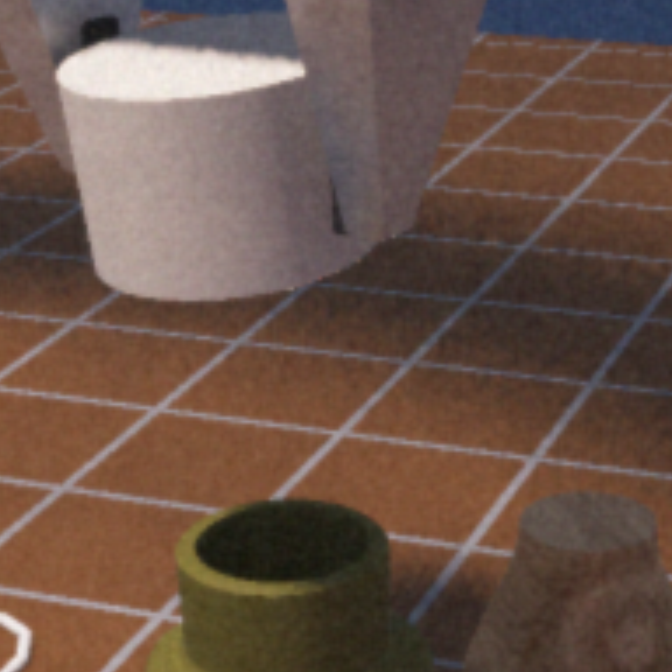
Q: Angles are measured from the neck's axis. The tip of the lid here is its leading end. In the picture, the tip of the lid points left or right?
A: right

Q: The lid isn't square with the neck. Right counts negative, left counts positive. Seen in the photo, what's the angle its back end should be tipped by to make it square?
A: -5°

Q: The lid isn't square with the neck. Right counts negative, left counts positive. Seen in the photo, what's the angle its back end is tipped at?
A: 5°

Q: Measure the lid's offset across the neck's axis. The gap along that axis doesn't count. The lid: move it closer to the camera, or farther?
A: Farther

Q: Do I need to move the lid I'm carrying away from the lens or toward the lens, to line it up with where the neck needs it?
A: I need to move it away from the lens.

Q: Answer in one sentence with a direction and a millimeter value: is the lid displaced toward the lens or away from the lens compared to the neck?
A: It is displaced 3.9 mm toward the lens.

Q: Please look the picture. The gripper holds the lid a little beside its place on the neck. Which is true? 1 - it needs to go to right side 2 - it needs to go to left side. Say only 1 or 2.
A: 1

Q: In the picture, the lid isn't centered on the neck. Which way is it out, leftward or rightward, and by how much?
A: Leftward, 3.5 mm

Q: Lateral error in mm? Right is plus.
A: -3.5 mm
